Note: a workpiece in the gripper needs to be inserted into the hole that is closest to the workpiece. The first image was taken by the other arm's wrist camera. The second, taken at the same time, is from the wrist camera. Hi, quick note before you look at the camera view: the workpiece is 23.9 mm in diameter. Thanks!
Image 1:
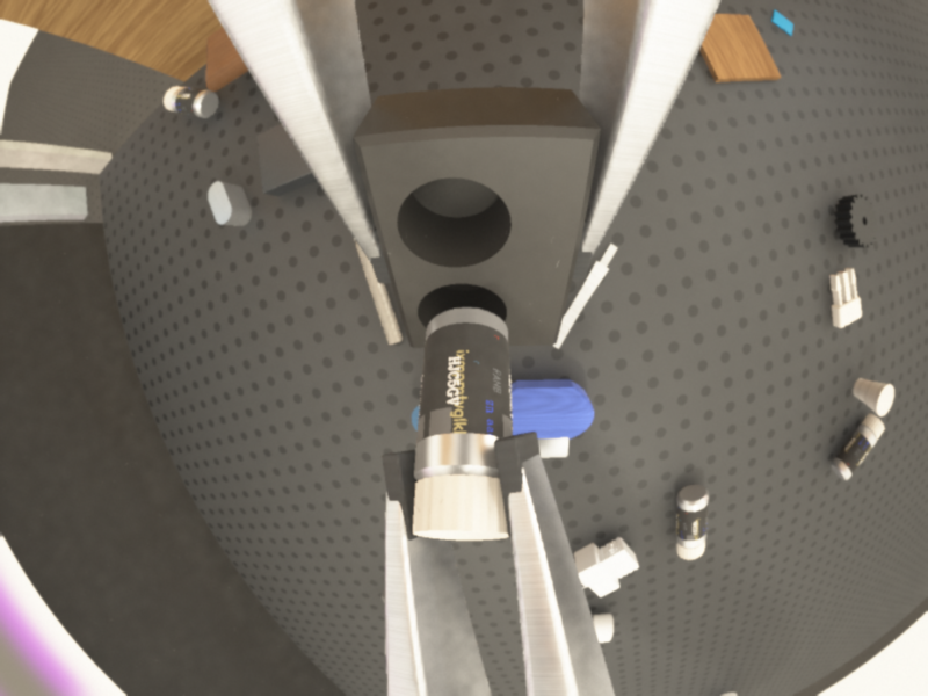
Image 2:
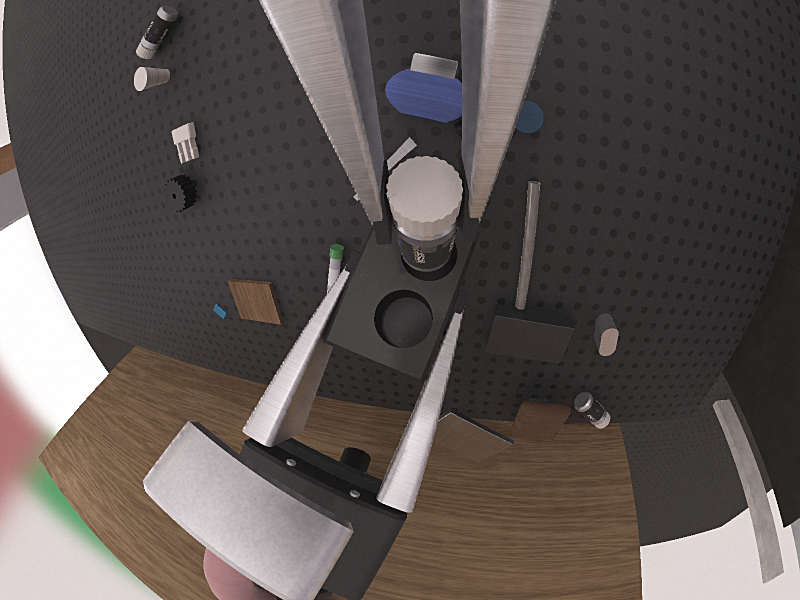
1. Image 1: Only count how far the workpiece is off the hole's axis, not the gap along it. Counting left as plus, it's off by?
-2 mm
